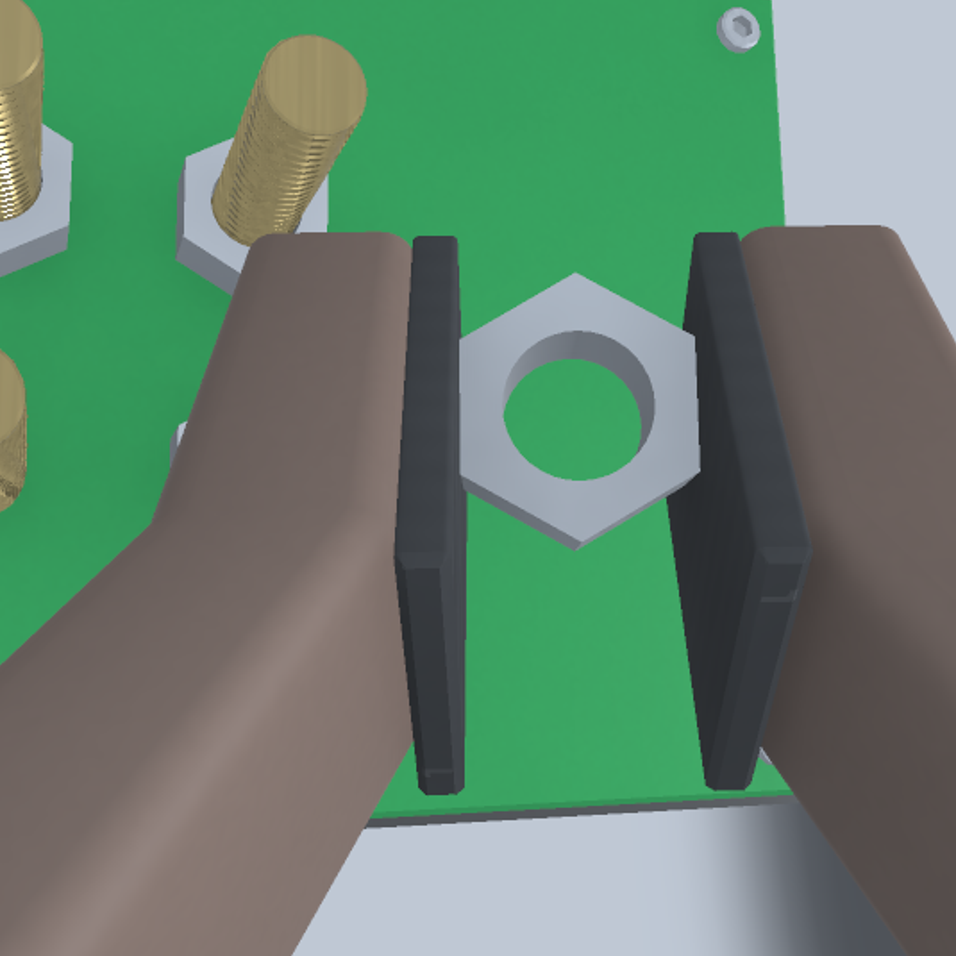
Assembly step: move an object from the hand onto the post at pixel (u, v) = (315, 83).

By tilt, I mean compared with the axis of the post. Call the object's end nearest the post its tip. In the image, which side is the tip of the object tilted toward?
Right
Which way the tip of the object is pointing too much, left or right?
It points too much to the right.
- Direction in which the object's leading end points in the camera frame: [0.00, 0.15, 0.99]
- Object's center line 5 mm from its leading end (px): (576, 411)
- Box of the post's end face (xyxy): [262, 33, 367, 133]
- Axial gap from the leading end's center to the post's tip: 17 mm
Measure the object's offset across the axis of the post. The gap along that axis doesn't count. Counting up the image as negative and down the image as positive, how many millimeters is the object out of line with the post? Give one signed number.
+28 mm
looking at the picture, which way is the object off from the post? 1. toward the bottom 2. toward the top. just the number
1
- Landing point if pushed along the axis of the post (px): (479, 470)
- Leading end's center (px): (571, 426)
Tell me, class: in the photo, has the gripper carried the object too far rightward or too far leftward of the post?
It has carried it too far rightward.
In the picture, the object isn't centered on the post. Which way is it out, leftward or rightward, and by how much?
Rightward, 13 mm
